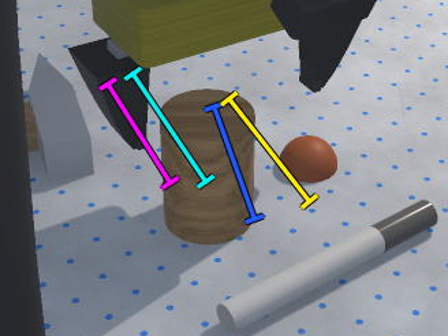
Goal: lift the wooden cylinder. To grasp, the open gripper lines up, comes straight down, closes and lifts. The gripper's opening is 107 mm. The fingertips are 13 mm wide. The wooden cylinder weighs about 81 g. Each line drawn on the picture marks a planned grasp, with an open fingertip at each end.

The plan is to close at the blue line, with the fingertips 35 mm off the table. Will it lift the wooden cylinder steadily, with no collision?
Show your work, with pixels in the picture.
Open fingertips: (214, 106) and (254, 219)
Way in: clear.
The fingers overlap it by 34 mm from their tips.
Width at the pads: 48 mm
Once gripped, the pads press on it about 5° from head-on.
Weight: about 81 g
Center of mass: (208, 167), 15 mm horizontally from the middle of where it's gripped
The pads can hold that.
Answer: Yes
